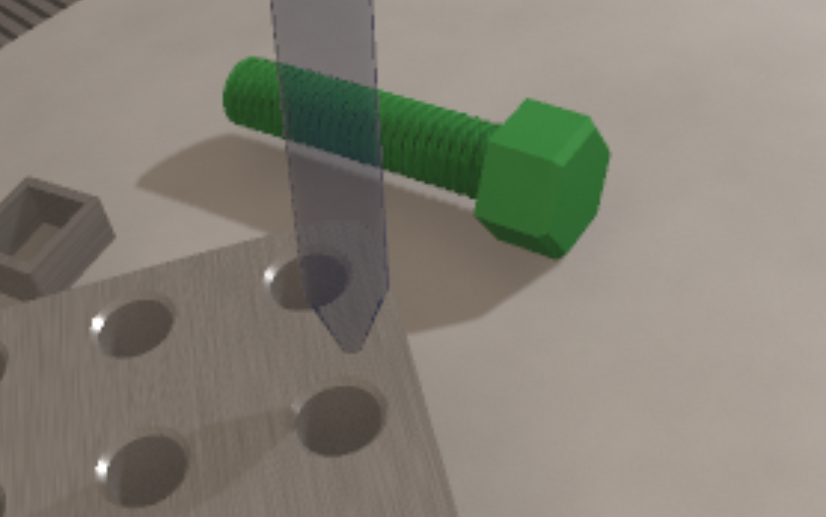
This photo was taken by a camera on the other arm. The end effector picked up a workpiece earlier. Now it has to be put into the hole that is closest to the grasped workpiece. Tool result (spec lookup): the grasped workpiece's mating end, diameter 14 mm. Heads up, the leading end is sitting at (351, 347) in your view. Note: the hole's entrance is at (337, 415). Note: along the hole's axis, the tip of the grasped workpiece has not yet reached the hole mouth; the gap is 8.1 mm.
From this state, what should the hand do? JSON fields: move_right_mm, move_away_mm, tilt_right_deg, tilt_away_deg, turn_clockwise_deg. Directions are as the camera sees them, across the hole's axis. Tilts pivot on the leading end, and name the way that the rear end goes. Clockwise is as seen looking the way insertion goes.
{"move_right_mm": -5.5, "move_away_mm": -6.8, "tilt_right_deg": -7, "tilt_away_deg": -9, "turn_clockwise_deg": 0}
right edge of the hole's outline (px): (379, 403)
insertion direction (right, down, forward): [0.08, 0.58, 0.81]
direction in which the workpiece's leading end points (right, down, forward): [0.00, 0.72, 0.70]
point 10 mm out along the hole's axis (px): (325, 378)
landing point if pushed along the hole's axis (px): (359, 377)
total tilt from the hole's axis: 11°
